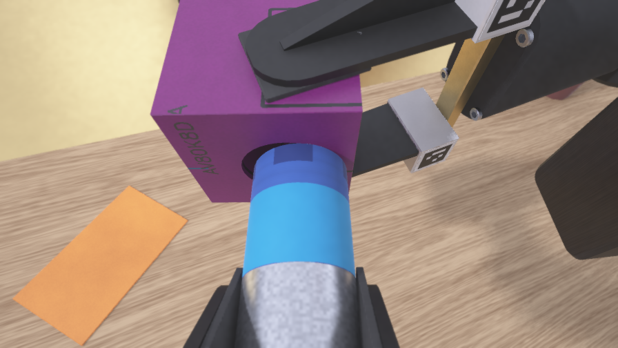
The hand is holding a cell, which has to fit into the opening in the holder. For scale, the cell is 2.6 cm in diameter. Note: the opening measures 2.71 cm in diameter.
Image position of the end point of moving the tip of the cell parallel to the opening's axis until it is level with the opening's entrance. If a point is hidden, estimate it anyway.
(300,167)

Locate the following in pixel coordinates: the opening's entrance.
(289,168)

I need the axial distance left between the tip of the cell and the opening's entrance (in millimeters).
1.8 mm

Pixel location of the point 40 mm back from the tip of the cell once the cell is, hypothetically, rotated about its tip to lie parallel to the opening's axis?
(298,326)

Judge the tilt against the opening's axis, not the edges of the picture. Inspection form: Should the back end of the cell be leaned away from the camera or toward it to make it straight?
The back end should be leaned 8° away from the camera.

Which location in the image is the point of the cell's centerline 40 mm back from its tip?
(298,322)

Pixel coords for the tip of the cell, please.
(300,173)

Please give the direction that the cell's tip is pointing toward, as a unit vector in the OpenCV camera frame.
[-0.01, -0.81, 0.58]
